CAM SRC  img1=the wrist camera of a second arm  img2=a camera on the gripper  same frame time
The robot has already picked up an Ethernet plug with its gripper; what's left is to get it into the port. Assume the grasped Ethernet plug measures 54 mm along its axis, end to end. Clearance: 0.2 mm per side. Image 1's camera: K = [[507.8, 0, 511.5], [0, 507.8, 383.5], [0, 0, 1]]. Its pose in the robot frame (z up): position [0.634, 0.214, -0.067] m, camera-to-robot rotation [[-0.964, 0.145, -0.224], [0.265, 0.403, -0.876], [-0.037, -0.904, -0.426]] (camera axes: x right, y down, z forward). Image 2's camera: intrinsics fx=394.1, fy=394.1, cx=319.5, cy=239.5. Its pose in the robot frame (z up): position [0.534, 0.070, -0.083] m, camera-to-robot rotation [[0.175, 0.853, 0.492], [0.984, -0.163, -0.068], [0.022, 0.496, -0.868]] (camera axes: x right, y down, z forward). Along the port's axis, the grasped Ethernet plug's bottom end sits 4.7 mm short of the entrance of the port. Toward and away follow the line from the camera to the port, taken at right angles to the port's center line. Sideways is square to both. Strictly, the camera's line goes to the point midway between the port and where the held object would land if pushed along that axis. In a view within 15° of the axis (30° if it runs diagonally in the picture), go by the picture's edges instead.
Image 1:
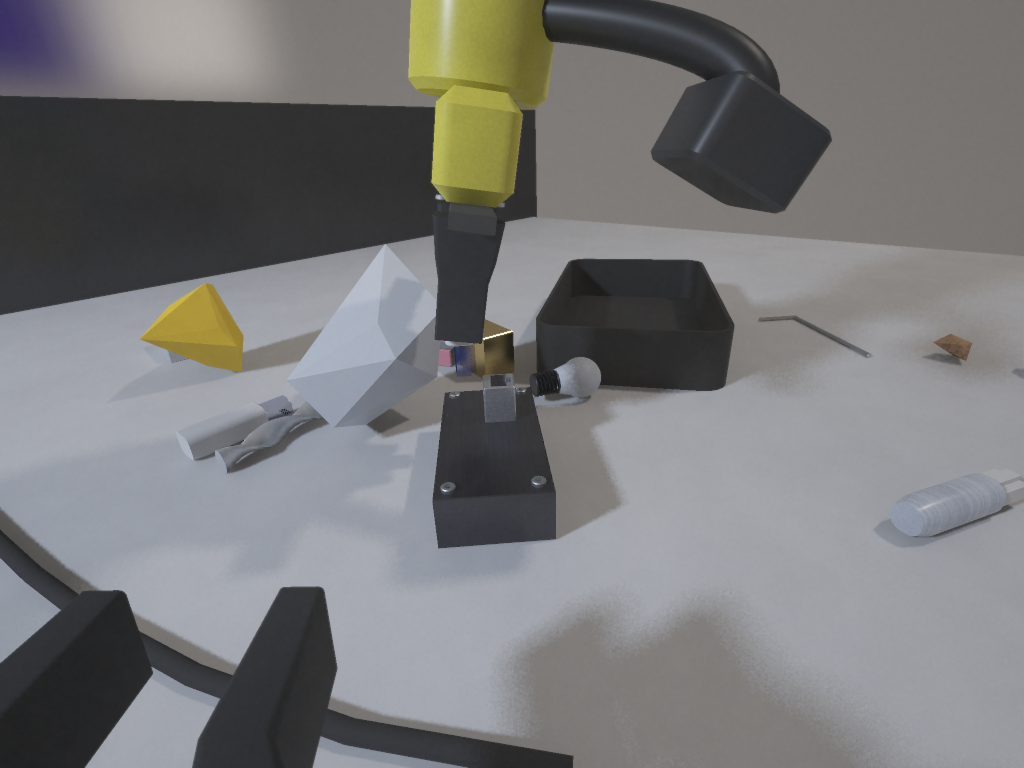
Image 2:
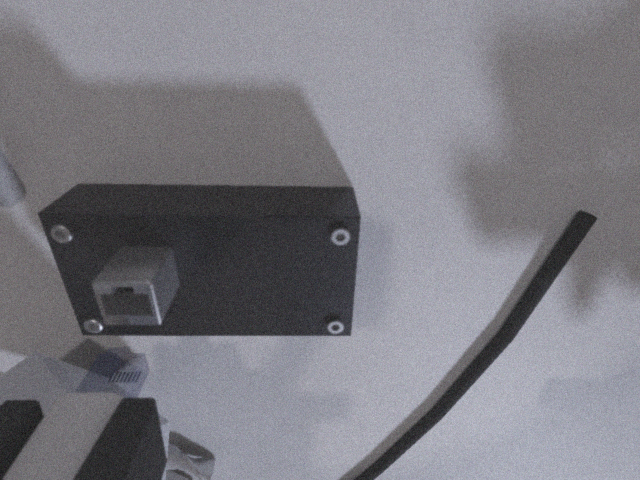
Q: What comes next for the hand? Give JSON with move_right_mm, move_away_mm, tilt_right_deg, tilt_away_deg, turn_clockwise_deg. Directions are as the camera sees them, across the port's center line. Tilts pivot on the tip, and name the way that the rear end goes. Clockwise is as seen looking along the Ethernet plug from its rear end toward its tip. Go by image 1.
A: {"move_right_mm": 15.0, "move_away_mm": -2.1, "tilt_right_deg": 0, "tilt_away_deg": 0, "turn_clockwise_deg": 1}

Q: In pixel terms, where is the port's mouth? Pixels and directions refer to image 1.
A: (498, 380)

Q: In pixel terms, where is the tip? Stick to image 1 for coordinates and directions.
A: (464, 371)

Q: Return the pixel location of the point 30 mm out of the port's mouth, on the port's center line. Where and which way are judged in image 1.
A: (494, 316)

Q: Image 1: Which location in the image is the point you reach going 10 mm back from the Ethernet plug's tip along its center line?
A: (462, 350)

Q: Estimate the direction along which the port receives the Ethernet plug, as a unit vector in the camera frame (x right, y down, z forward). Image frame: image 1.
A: [0.04, 0.90, 0.43]

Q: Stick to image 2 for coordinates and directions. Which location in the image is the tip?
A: (125, 361)

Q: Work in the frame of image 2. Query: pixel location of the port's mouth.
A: (127, 304)

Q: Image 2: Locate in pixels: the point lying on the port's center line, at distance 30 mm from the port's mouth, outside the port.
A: (62, 406)

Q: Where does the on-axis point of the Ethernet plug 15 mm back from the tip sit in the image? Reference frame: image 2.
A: (98, 411)

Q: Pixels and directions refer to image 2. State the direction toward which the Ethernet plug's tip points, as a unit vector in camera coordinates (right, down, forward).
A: [-0.02, -0.50, 0.87]

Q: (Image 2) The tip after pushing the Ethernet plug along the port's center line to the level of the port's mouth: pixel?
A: (132, 348)

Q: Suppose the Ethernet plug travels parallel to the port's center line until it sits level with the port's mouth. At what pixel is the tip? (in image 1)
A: (464, 380)

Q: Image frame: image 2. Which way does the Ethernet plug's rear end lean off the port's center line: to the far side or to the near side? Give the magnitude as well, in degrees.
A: 0°
